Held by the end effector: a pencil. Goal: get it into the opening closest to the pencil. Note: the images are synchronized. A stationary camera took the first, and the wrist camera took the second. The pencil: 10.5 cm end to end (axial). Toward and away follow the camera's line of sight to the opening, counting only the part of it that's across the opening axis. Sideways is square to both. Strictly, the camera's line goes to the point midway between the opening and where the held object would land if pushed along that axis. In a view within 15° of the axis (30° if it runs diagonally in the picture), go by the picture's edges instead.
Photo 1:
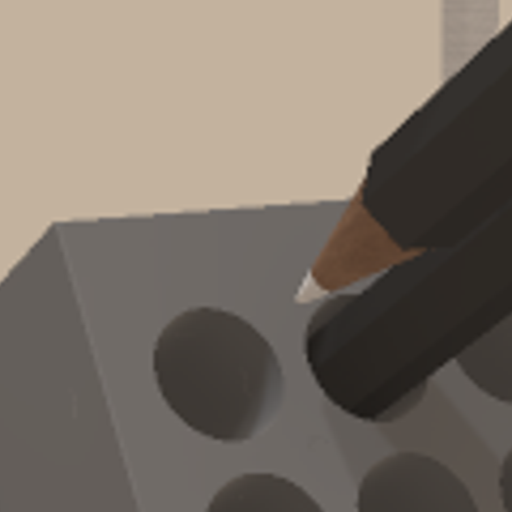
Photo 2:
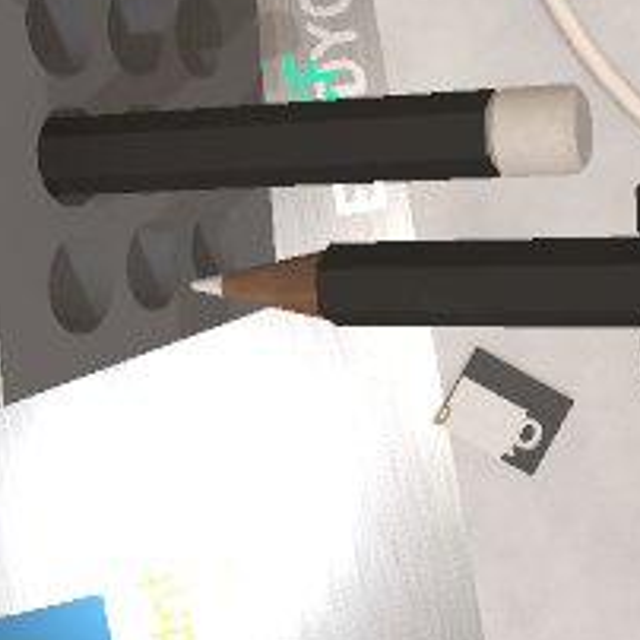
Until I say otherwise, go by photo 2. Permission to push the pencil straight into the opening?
Yes. It's lined up and straight, so slide it straight in.
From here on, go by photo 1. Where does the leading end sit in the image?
(301, 298)
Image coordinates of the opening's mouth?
(219, 374)
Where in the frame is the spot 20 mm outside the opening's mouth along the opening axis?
(317, 287)
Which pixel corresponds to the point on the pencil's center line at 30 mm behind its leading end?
(471, 147)
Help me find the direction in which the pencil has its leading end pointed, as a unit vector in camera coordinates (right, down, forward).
[-0.42, 0.38, 0.82]
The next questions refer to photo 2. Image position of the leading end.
(193, 285)
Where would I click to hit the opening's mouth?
(82, 283)
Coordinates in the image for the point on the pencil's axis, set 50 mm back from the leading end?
(559, 282)
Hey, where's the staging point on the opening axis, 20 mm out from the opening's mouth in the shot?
(208, 281)
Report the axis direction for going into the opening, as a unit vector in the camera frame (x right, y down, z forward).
[-0.94, 0.04, 0.34]
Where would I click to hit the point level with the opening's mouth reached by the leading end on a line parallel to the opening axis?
(82, 286)
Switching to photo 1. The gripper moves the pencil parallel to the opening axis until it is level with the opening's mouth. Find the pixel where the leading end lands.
(215, 374)
